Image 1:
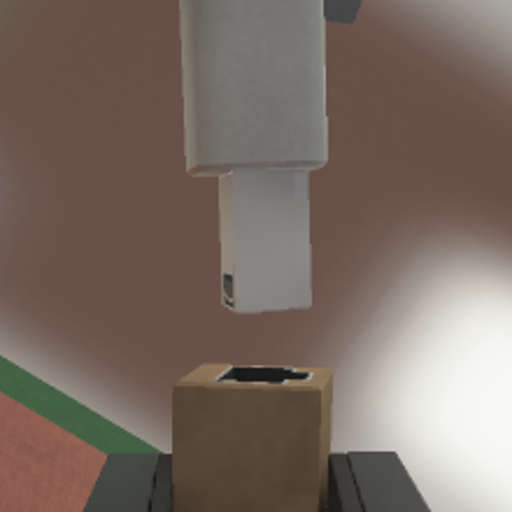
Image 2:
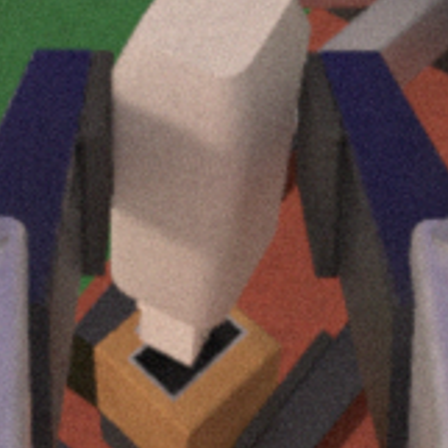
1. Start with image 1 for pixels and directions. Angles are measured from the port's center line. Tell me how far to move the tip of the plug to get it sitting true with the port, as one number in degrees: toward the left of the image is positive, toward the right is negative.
3°
